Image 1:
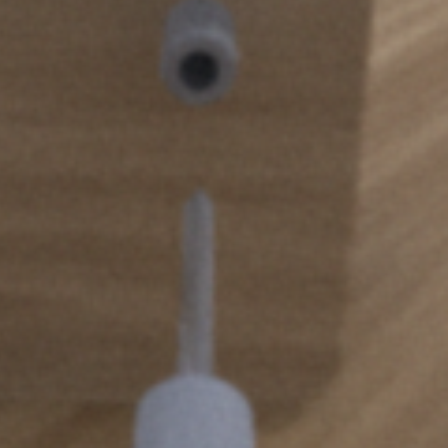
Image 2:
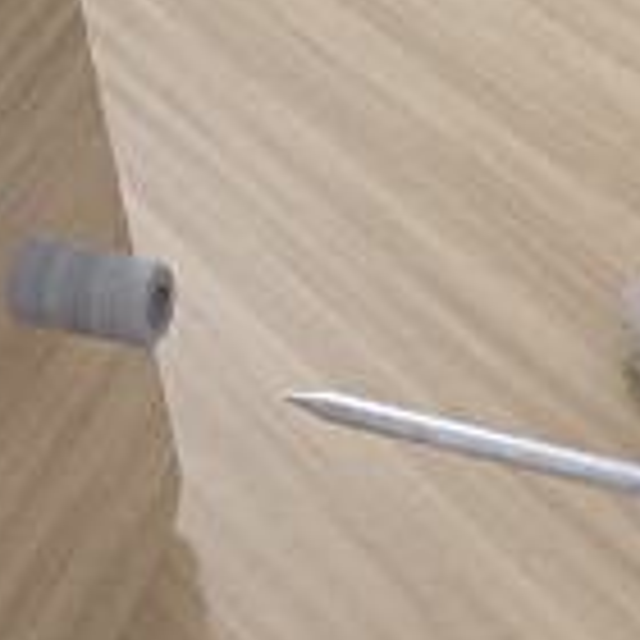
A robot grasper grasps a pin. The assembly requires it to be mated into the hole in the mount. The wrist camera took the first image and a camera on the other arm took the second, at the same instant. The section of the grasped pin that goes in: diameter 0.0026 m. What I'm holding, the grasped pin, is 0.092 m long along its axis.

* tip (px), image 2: (283, 395)
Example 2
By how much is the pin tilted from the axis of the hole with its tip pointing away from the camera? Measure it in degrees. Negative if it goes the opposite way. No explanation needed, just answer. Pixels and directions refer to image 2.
-2
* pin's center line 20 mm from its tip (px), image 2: (504, 449)
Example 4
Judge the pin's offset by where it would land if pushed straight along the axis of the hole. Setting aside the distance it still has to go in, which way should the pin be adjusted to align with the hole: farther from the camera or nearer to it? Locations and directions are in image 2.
Nearer
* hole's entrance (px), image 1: (199, 70)
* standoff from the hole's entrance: 10 mm
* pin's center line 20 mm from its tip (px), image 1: (196, 305)
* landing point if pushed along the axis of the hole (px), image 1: (200, 146)
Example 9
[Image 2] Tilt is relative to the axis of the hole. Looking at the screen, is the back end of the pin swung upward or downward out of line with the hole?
downward
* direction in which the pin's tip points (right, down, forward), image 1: [0.04, -0.56, 0.83]
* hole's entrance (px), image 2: (159, 306)
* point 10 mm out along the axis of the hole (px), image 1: (198, 108)
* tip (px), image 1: (199, 189)
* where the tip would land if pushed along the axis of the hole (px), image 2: (174, 373)
